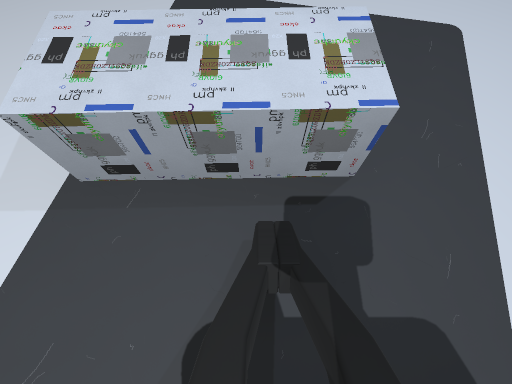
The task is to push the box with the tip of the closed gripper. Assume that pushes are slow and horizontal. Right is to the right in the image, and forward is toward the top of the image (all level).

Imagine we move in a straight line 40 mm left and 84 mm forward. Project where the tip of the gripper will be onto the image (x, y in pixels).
(215, 123)

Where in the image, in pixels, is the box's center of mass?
(213, 99)

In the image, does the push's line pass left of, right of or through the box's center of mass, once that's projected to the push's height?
Through it

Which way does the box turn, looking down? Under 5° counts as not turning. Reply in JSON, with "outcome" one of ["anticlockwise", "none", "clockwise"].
{"outcome": "none"}
